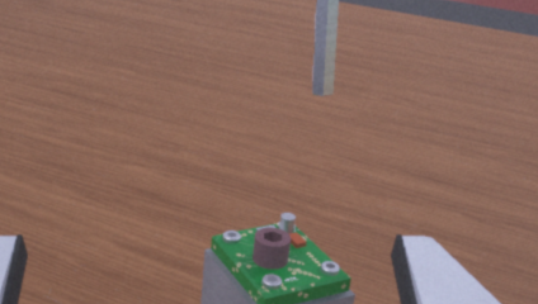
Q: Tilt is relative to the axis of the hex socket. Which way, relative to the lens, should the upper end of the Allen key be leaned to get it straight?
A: Toward the lens
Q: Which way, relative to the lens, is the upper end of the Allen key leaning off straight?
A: Away from the lens
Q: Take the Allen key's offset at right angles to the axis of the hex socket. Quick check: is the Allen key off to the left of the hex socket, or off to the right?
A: It's off to the right.
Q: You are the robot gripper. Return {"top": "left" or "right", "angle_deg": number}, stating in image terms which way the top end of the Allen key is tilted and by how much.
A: {"top": "left", "angle_deg": 5}
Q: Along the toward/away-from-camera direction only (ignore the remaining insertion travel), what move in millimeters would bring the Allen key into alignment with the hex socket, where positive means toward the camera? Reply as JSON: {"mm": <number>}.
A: {"mm": -11.3}
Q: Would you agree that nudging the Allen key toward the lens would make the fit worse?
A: Yes
